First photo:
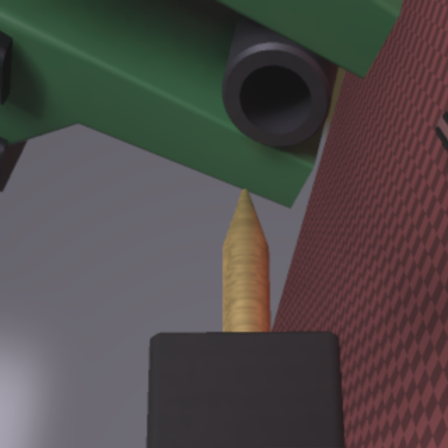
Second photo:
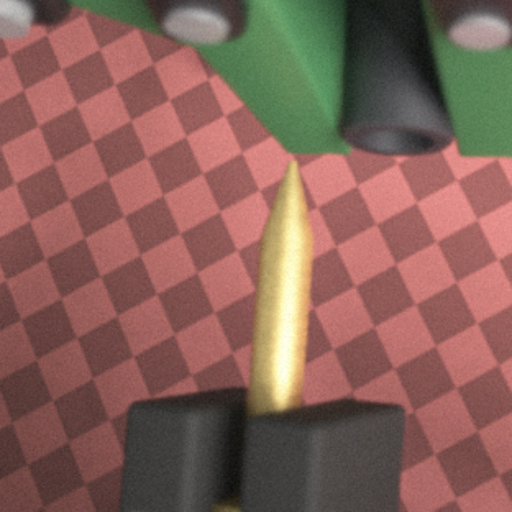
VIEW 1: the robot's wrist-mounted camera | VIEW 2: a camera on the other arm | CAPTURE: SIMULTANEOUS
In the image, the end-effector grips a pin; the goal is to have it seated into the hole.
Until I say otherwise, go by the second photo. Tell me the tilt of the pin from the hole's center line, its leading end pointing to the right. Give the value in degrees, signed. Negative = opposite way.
2
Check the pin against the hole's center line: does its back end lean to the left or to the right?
left
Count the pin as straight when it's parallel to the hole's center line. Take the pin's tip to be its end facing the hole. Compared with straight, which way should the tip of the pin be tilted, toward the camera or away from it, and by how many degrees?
Away from the camera, 12°
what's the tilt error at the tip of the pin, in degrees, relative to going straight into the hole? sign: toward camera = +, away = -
+12°
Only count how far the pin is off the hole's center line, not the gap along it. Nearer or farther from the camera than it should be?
farther
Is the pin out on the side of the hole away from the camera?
Yes
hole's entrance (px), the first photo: (275, 101)
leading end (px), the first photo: (244, 191)
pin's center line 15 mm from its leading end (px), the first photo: (246, 303)
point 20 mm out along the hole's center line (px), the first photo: (247, 244)
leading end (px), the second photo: (292, 161)
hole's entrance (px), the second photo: (397, 141)
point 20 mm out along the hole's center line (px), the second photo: (391, 335)
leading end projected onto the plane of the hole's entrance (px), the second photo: (293, 144)
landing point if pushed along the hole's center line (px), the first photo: (247, 180)
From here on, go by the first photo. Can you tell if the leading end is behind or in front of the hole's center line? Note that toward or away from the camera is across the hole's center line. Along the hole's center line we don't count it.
behind
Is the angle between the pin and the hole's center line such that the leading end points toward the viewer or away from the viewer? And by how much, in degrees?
toward, 6°
